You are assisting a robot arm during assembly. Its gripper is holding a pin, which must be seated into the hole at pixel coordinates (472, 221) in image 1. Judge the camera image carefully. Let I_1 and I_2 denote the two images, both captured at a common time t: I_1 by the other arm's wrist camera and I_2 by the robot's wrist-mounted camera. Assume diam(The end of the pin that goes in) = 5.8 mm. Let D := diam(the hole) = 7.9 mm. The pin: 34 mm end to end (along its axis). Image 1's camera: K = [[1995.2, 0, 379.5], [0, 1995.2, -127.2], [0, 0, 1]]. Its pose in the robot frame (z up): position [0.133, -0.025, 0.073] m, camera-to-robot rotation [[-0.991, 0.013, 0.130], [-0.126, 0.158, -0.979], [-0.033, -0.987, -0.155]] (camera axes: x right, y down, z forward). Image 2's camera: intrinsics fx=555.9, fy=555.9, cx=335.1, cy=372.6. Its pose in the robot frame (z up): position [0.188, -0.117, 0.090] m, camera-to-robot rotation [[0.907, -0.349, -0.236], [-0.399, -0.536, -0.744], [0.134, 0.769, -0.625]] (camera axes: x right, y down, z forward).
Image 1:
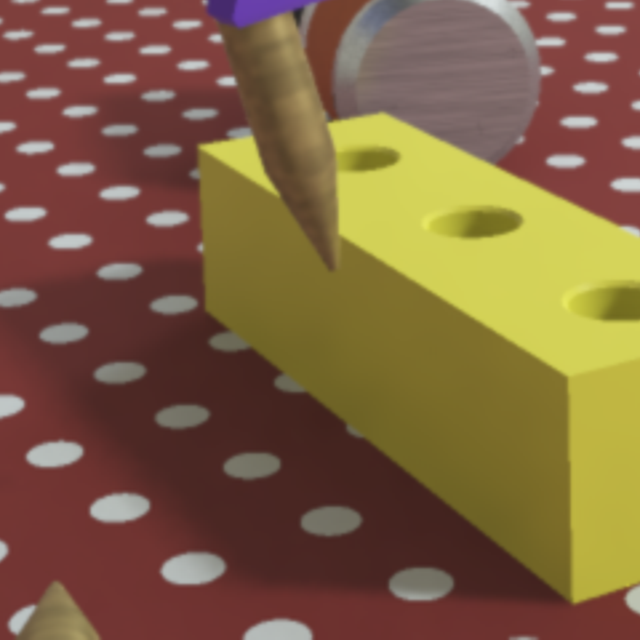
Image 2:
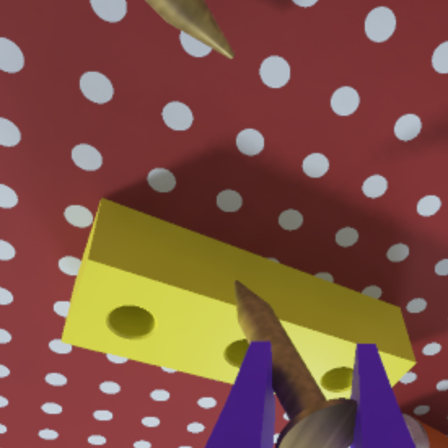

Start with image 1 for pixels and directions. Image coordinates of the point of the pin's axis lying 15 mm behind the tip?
(275, 84)
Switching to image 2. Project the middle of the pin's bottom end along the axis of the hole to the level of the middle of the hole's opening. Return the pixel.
(236, 273)
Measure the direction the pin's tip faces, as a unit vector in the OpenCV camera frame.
[-0.44, -0.69, 0.57]
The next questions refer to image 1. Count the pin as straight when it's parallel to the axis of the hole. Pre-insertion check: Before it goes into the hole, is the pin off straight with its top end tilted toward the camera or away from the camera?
Its top end is tilted 9° away from the camera.
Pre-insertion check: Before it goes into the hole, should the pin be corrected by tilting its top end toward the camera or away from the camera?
Its top end should be tilted 9° toward the camera.
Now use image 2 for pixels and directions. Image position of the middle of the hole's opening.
(246, 354)
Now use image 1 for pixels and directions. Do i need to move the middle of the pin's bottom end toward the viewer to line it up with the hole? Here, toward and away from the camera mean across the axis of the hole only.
no
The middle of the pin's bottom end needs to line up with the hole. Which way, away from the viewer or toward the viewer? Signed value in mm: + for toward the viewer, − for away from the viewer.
-17.2
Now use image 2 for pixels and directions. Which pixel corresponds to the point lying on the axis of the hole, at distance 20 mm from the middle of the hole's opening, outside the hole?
(249, 440)
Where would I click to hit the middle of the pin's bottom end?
(236, 282)
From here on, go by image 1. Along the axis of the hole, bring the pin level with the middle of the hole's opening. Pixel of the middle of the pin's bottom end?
(336, 298)
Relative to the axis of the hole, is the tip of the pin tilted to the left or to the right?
right
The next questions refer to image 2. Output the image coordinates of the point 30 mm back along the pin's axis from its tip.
(311, 416)
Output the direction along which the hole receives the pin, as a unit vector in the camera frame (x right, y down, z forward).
[-0.13, -0.77, 0.63]
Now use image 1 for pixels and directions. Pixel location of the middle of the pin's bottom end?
(335, 269)
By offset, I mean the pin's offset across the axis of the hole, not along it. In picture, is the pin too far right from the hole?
No
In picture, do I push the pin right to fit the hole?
Yes
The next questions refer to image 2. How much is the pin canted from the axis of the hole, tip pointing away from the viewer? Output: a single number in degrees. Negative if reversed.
+3
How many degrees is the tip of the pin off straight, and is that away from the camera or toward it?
3°, away from the camera
